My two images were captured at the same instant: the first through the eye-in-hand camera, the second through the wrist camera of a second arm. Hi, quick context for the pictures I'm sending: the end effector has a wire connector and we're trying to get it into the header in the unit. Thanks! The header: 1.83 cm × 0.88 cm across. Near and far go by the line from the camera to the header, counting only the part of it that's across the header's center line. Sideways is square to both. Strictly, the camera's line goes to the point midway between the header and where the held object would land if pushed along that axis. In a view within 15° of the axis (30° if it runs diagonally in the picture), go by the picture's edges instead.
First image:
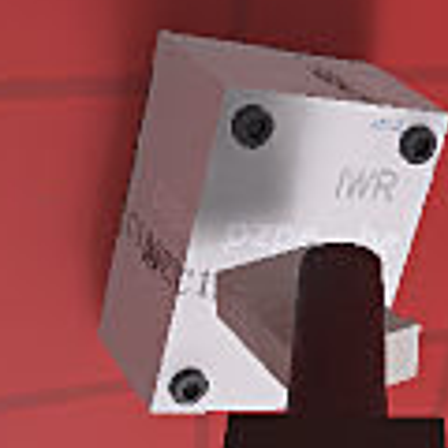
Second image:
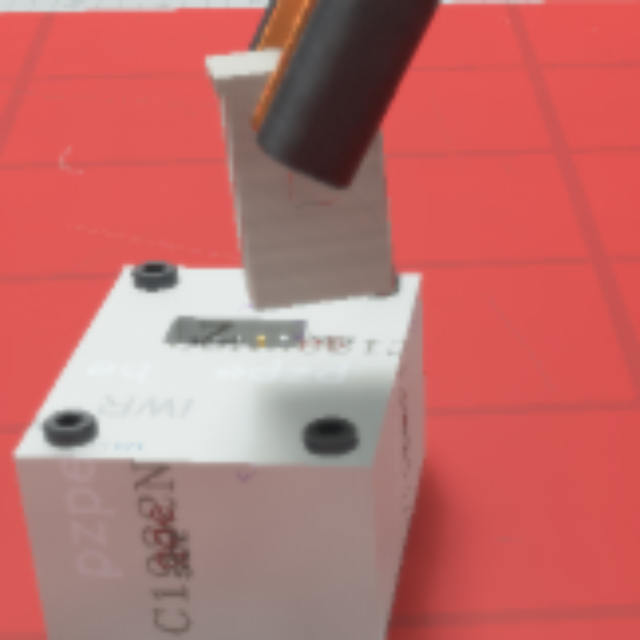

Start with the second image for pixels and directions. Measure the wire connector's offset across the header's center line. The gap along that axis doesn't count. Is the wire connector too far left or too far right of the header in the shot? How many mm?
Right, 11.2 mm

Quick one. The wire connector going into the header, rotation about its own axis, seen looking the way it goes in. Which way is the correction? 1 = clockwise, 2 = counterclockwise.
1

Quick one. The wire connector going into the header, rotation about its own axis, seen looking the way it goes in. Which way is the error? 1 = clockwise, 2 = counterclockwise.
2

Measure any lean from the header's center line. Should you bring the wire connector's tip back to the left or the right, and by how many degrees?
The left, 3°

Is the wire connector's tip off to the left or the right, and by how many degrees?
The right, 3°

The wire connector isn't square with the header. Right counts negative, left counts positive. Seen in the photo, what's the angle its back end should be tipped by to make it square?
-3°

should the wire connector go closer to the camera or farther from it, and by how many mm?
farther from the camera, 11.6 mm
